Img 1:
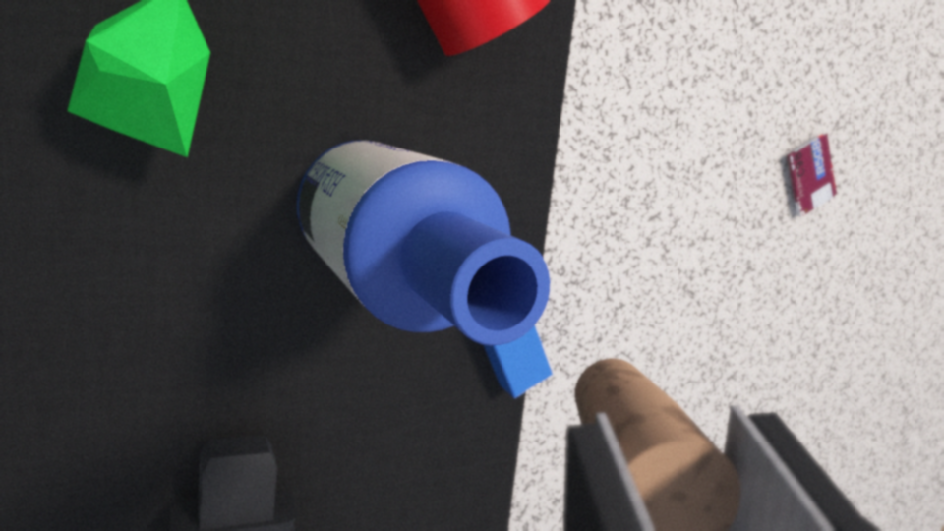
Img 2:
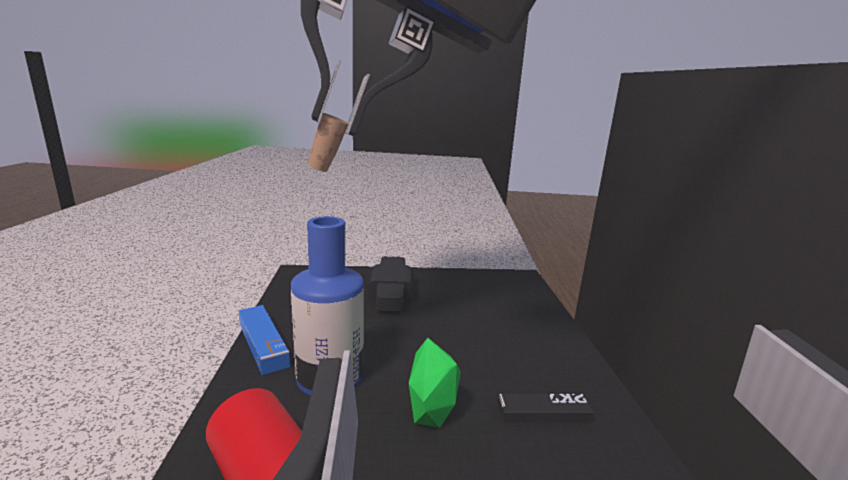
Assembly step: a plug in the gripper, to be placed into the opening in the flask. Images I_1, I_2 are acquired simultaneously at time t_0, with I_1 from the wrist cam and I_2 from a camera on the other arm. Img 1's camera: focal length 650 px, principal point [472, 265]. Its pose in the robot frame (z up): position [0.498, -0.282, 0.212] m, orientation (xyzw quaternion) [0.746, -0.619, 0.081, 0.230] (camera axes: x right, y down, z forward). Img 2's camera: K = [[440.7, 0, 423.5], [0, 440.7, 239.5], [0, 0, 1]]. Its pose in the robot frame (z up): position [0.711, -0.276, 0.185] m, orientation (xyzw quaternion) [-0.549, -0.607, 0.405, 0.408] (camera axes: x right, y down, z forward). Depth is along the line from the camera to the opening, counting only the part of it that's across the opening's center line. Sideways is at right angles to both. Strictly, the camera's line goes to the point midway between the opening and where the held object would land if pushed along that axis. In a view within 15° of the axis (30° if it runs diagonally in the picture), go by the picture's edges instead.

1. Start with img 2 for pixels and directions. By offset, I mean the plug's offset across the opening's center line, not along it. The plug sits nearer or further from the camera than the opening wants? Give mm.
Further, 8 mm.

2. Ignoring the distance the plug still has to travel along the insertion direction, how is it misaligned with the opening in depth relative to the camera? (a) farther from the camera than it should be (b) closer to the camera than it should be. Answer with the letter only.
a

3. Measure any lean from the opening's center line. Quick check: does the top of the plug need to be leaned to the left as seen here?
Yes.

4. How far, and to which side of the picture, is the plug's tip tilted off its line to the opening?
21° to the left
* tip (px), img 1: [609, 391]
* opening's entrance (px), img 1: [503, 293]
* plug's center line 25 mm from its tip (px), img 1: [663, 479]
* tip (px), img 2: [317, 167]
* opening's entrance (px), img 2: [326, 221]
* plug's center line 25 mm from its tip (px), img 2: [332, 126]
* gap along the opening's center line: 29 mm
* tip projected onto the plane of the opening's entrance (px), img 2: [319, 217]
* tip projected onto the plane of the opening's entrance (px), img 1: [522, 330]

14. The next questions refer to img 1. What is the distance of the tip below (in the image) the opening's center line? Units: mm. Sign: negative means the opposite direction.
4

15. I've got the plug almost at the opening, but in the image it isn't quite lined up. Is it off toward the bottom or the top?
bottom

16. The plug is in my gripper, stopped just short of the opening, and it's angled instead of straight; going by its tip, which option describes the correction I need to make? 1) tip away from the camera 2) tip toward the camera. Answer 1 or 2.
2
